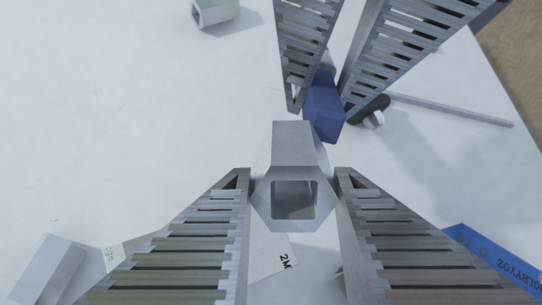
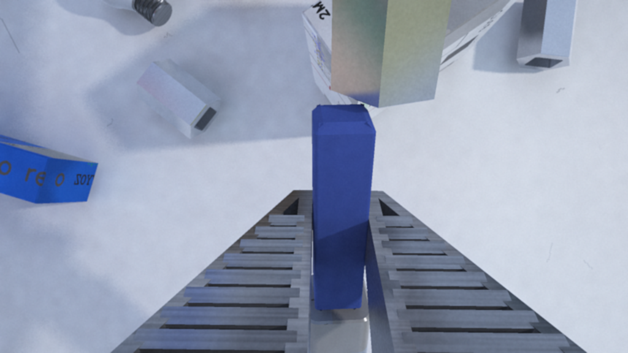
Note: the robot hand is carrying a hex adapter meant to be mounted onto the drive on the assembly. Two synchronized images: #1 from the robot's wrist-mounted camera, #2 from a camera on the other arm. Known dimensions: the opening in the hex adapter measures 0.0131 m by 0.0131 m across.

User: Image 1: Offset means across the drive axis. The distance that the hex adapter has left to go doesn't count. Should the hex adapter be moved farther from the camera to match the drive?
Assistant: No

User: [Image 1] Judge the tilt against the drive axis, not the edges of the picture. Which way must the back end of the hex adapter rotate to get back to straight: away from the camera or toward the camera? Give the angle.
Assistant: Away from the camera, 3°

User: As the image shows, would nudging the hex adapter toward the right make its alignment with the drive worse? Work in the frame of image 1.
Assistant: No

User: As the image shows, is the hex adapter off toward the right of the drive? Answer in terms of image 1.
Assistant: No

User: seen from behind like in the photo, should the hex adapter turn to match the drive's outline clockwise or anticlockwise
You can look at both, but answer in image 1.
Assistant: clockwise

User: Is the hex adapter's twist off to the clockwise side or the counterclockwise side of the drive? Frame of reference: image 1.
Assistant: counterclockwise

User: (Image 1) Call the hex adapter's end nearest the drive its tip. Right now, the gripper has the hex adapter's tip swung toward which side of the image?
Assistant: Left

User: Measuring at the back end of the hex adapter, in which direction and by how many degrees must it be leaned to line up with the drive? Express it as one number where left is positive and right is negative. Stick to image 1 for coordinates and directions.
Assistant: +2°
